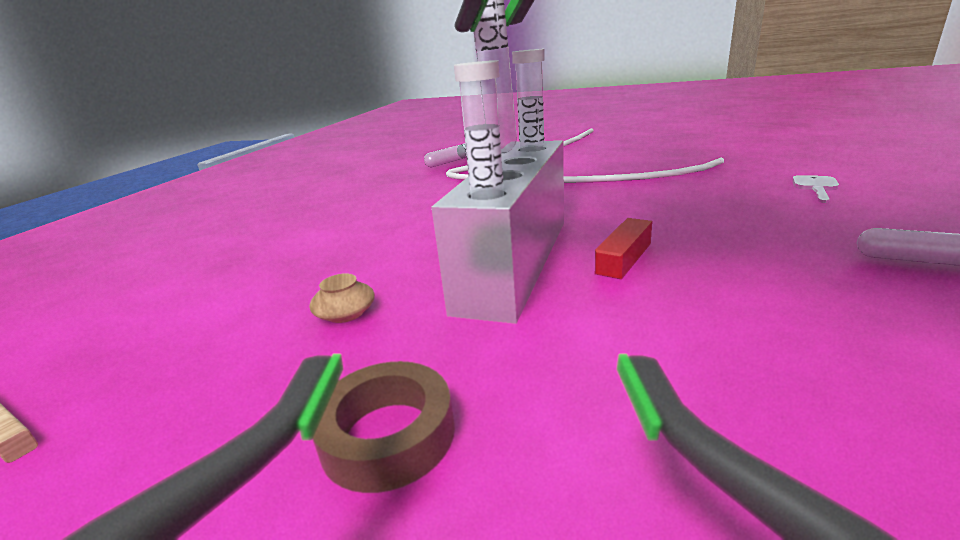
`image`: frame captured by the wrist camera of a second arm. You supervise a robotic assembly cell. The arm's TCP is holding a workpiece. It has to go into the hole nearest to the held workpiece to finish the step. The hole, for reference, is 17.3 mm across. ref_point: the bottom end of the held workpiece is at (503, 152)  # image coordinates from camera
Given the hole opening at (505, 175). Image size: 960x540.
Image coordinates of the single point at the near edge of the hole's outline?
(505, 179)

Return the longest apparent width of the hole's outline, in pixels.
34

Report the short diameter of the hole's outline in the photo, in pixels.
9

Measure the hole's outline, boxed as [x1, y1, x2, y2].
[488, 170, 522, 179]

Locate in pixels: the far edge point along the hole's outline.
(504, 170)

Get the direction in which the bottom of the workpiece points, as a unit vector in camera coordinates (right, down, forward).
[0.13, 0.88, 0.46]

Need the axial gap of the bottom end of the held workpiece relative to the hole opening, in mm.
10

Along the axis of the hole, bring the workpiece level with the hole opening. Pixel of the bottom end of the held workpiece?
(504, 171)

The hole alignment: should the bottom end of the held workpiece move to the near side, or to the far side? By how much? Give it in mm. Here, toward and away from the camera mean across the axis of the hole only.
7 mm to the near side

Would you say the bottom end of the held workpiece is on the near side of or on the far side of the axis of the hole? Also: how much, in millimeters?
7 mm to the far side

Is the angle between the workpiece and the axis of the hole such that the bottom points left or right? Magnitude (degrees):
2.5 degrees right
